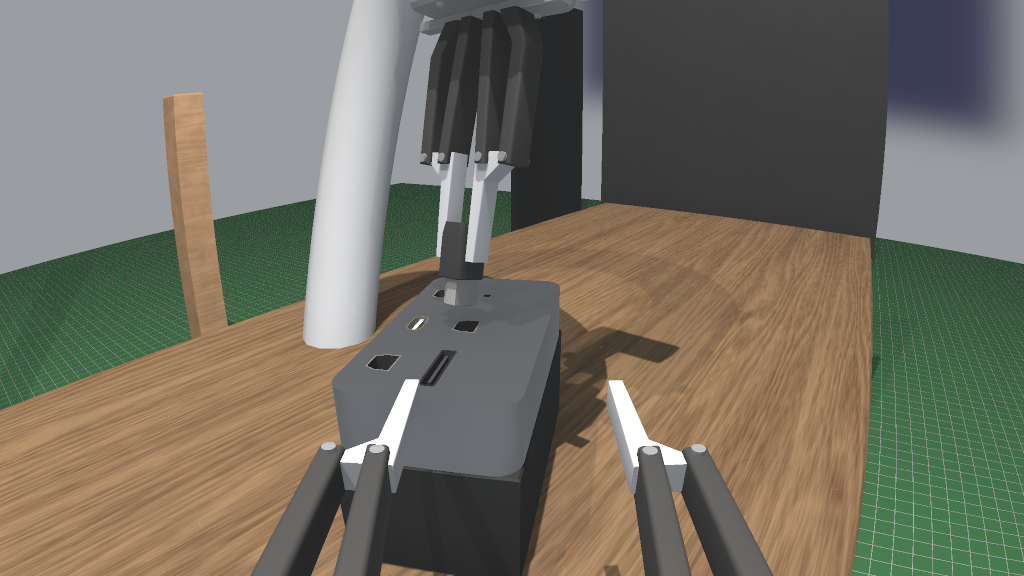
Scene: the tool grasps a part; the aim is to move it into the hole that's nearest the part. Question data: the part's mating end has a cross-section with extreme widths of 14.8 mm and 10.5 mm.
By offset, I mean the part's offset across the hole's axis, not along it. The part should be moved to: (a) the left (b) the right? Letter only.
b

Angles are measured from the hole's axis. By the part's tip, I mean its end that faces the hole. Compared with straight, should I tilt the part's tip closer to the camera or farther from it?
Farther from the camera.

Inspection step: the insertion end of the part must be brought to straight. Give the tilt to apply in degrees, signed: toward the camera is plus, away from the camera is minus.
-11°

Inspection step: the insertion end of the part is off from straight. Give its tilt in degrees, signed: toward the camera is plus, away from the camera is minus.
11°

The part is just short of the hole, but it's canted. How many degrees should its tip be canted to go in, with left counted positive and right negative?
-7°

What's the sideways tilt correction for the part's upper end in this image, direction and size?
Left, 7°

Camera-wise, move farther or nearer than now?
Nearer

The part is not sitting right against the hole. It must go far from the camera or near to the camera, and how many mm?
Near to the camera, by 3 mm.
